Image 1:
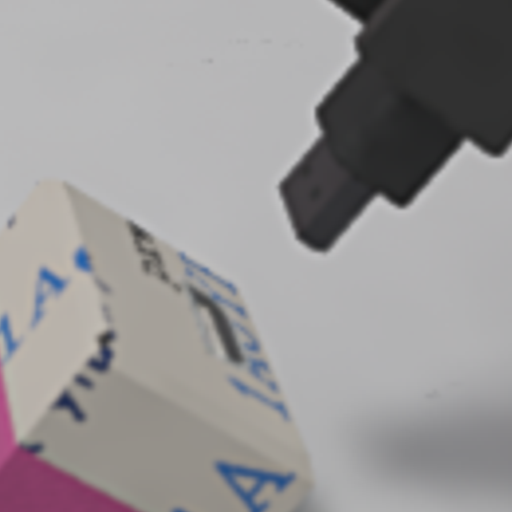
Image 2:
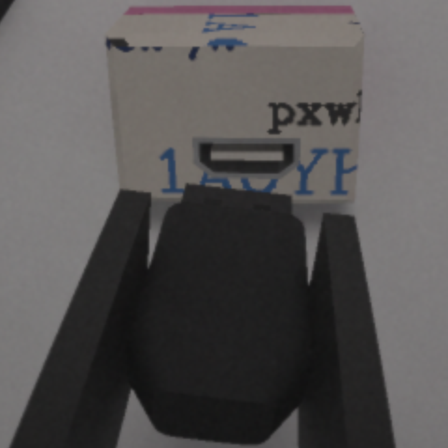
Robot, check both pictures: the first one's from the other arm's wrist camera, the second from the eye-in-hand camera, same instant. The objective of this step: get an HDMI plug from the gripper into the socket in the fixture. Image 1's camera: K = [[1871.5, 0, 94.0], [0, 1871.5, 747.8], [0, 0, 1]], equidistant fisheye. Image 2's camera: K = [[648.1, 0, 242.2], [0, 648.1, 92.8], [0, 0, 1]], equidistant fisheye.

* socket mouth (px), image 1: (217, 327)
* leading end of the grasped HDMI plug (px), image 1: (301, 224)
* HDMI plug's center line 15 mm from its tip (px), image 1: (394, 117)
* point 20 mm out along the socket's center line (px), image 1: (337, 188)
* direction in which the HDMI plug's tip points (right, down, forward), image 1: [-0.59, 0.64, 0.49]
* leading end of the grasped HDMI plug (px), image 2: (237, 202)
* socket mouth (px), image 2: (246, 158)
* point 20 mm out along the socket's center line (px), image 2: (239, 228)
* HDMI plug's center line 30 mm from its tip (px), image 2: (218, 360)
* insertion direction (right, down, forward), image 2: [0.05, -0.35, 0.93]
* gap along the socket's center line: 14.8 mm
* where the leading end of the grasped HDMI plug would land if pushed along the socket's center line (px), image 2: (242, 154)
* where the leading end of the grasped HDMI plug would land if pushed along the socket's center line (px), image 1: (213, 326)
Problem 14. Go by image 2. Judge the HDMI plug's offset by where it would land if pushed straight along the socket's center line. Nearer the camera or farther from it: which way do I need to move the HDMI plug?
Farther from it.
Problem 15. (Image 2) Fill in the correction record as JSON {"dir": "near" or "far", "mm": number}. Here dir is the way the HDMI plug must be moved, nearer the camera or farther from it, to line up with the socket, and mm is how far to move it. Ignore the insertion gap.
{"dir": "far", "mm": 0.6}
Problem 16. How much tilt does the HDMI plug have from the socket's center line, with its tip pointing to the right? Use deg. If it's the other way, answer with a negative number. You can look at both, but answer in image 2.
0.0
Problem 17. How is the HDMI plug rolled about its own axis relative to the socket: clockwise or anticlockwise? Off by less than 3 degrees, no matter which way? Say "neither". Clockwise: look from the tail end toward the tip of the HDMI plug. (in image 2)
clockwise
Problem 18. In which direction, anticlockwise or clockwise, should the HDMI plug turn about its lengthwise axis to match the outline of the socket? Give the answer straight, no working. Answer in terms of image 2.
anticlockwise
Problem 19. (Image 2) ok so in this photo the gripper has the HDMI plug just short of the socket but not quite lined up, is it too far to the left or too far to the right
too far to the left
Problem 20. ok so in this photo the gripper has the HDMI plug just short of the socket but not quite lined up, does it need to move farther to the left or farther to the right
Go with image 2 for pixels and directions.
farther to the right
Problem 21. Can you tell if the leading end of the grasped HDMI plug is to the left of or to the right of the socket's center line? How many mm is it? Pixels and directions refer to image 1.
left, 0.4 mm
